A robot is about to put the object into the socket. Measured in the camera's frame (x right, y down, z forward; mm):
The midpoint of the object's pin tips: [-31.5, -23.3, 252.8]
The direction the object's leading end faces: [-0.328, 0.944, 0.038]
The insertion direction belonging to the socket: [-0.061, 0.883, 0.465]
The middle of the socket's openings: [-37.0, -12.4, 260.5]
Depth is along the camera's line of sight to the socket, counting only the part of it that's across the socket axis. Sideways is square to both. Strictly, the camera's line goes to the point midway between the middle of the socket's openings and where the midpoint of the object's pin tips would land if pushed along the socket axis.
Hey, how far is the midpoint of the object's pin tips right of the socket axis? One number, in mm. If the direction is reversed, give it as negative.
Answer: 4.4
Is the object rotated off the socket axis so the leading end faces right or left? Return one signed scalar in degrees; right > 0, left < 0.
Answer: -18.7
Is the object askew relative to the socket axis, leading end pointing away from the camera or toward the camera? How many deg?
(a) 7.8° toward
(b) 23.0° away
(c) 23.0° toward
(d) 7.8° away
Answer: c
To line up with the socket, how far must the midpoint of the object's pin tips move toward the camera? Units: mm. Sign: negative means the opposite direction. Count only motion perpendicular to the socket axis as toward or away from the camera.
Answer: -2.3
